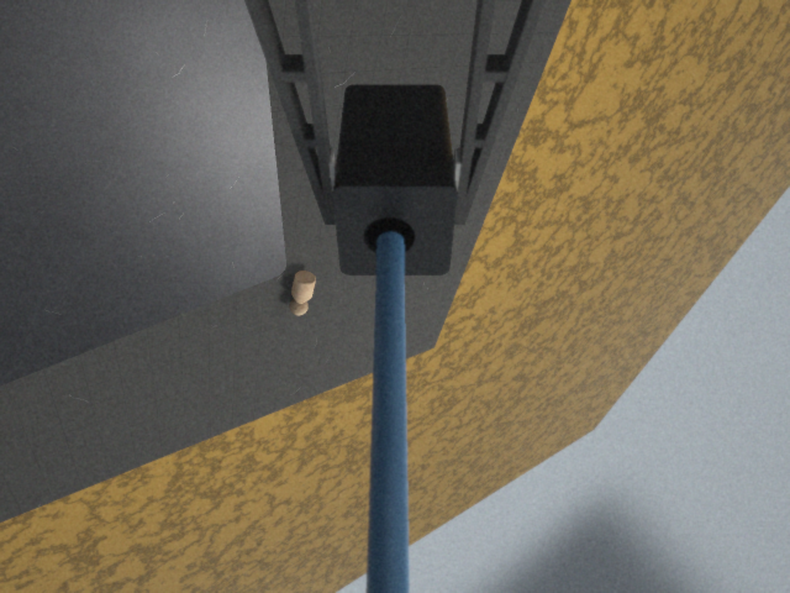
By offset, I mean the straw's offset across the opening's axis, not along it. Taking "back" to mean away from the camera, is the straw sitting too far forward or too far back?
too far forward
